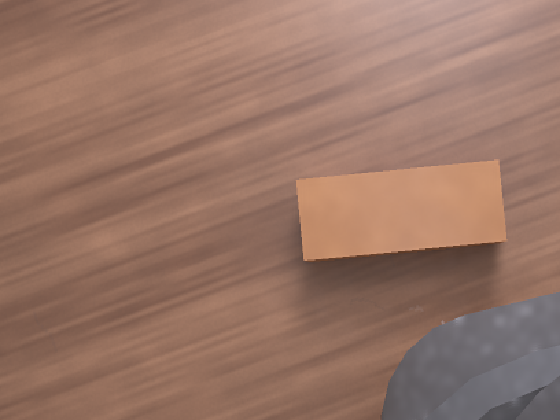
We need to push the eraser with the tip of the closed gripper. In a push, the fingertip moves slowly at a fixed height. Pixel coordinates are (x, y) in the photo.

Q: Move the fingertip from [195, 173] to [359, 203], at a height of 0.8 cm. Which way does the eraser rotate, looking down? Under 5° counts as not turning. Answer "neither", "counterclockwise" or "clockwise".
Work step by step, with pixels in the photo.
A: In the photo, it goes mostly right.
The center of mass is at [401, 212].
The push's line passes through the center of mass.
Pushing right, through the center of mass, slides it with almost no turn.
Answer: neither
